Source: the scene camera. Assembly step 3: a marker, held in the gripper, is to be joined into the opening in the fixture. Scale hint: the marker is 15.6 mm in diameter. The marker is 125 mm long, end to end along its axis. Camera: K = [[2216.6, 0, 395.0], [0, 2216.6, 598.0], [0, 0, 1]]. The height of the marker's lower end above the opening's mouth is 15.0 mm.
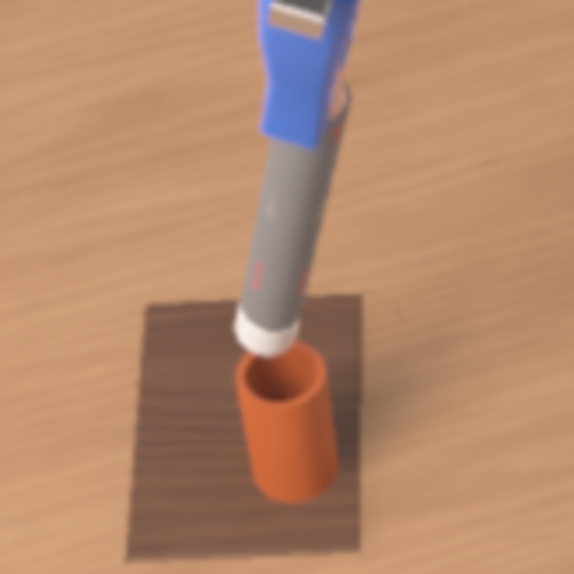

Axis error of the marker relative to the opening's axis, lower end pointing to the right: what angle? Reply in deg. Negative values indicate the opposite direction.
-11
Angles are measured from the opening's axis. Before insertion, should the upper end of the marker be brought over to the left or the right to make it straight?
left
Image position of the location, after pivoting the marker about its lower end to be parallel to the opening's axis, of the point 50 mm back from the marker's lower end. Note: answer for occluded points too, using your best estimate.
[243, 190]
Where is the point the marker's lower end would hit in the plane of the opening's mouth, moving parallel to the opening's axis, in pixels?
[272, 368]
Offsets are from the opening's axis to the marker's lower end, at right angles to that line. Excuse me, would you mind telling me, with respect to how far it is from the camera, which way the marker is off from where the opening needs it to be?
Too far from the camera
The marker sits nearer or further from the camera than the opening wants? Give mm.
Further, 2.2 mm.
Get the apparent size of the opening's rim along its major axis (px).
74 px
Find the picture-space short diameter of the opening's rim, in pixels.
56 px
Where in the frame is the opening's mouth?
[280, 374]
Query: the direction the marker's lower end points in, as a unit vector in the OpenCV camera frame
[-0.16, 0.40, 0.90]
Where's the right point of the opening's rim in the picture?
[317, 368]
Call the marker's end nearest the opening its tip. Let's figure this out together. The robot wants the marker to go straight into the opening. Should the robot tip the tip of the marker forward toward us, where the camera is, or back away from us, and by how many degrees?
Forward toward us, 13 degrees.
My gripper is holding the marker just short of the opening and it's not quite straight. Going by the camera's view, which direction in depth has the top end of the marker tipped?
Toward the camera
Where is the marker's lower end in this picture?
[266, 330]
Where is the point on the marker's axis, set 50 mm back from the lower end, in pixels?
[288, 224]
